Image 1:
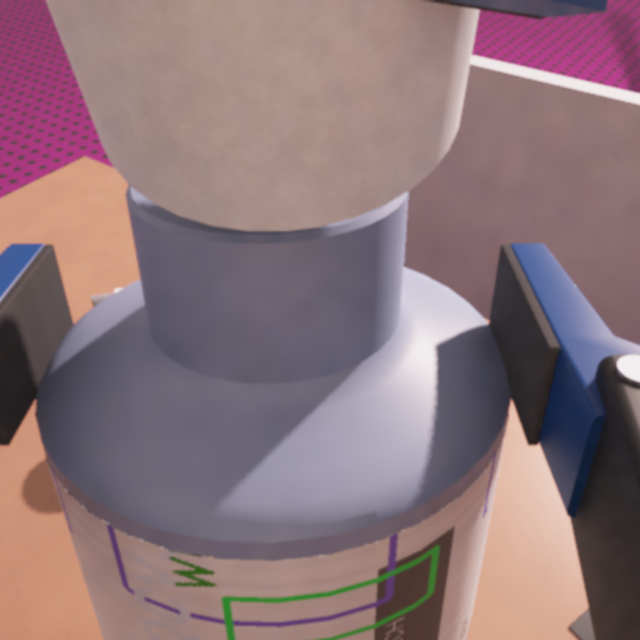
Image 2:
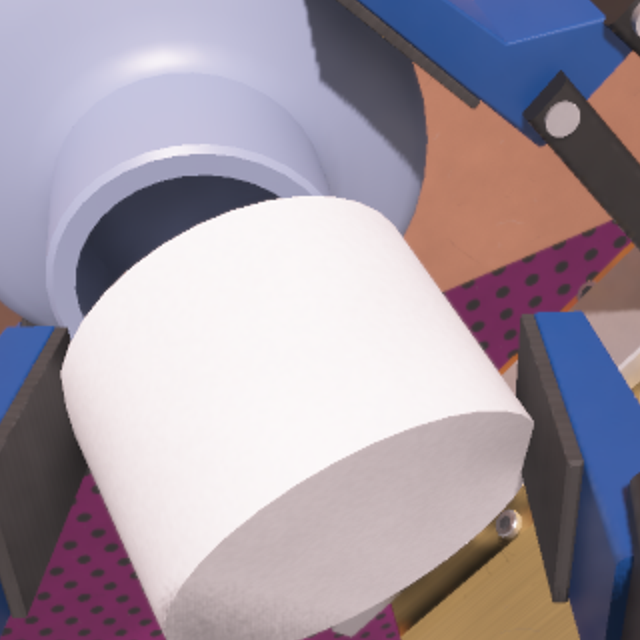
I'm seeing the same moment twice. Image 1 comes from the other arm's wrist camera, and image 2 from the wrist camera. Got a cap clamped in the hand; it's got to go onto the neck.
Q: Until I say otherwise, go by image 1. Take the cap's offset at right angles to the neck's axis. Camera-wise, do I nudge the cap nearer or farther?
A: farther

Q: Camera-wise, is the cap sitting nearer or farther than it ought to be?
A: nearer

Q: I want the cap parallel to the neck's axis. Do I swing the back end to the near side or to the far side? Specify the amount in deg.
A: far side, 23.4°

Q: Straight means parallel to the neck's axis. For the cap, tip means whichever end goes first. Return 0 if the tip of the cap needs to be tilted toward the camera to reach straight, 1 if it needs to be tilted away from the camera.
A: 0

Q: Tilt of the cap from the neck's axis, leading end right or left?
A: right

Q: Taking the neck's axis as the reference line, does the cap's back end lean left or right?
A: left
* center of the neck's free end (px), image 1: (268, 176)
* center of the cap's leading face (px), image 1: (280, 97)
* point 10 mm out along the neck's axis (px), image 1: (264, 96)
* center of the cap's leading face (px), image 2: (244, 339)
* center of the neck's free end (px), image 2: (204, 287)
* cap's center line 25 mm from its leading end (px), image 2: (349, 521)
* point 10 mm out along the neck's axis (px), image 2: (212, 338)
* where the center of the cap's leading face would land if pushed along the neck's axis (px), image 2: (234, 285)
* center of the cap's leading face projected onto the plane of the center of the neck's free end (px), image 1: (284, 184)
